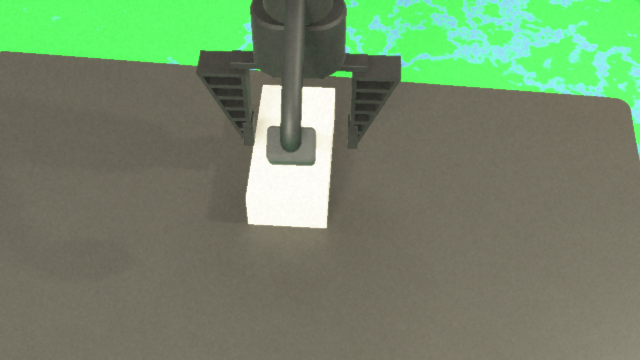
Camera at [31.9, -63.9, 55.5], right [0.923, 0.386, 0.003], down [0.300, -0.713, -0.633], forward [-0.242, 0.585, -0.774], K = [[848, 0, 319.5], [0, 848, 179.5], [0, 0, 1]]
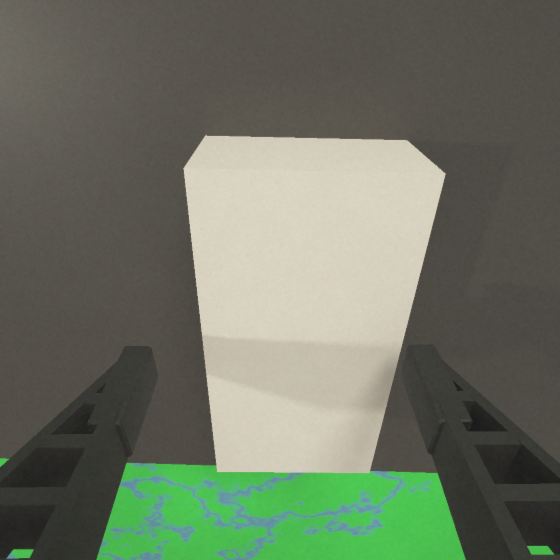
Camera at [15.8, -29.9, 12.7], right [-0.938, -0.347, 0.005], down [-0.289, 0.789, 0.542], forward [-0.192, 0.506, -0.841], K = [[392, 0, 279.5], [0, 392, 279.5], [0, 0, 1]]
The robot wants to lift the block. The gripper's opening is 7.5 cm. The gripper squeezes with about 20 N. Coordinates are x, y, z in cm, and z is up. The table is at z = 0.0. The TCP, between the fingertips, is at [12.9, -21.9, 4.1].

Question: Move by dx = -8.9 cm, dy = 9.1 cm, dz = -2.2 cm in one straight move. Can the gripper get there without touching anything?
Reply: No

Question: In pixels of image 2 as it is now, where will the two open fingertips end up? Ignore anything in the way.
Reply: [307, 496] and [453, 495]

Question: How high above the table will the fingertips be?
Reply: 1.9 cm

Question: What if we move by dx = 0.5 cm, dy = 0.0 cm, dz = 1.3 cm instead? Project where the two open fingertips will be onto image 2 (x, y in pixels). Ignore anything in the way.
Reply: [126, 392] and [401, 390]

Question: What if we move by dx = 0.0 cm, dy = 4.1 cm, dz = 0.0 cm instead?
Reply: [134, 440] and [345, 439]

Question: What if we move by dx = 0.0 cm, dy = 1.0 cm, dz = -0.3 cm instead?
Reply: [152, 375] and [385, 374]

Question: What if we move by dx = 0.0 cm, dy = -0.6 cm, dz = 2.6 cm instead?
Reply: [131, 423] and [445, 421]

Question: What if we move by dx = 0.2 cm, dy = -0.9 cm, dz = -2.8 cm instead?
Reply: [175, 286] and [390, 285]

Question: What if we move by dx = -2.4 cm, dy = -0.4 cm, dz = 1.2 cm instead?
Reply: [233, 405] and [497, 403]

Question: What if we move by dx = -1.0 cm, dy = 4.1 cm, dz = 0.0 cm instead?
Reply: [162, 446] and [370, 444]
